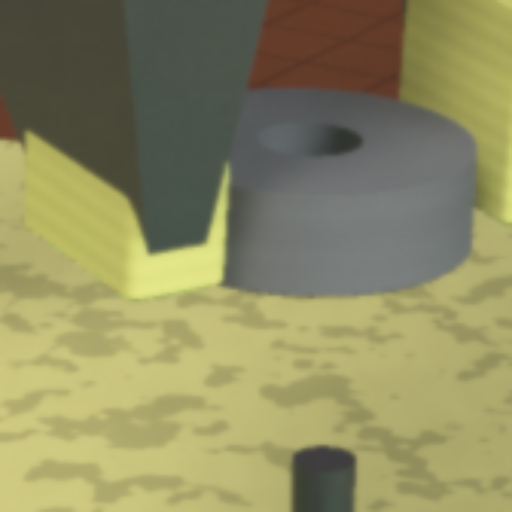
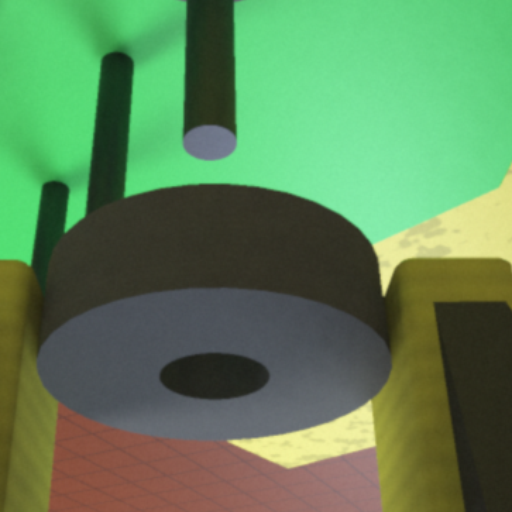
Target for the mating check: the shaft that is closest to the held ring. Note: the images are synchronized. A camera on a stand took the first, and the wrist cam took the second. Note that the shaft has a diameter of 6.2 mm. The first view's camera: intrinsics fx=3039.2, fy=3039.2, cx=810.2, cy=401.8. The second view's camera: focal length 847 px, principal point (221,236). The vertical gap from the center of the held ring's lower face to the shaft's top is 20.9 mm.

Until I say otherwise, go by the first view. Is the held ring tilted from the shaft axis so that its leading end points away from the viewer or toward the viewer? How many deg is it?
0.0°

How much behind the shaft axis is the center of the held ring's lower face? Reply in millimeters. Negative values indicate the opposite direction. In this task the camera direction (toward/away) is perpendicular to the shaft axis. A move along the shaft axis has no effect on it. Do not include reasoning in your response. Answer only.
4

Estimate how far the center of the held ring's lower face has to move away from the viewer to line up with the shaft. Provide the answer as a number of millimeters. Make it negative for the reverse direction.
-4

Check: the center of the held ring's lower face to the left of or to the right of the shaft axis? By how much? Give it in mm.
Left, 2 mm

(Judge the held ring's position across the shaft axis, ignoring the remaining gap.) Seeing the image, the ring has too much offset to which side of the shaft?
The left
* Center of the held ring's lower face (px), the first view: (307,238)
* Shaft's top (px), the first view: (324,458)
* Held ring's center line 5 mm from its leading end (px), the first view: (309,189)
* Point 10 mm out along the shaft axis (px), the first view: (327,362)
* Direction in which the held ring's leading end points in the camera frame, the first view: [-0.09, 0.92, 0.39]
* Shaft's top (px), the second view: (209,143)
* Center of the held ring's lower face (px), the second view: (214,281)
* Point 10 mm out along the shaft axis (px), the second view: (209,215)
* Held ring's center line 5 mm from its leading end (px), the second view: (214,328)
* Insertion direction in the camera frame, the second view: [-0.01, -0.83, 0.56]
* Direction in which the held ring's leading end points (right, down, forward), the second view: [-0.01, -0.83, 0.56]
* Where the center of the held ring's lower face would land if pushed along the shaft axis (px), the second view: (214,116)
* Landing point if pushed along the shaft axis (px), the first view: (302,440)
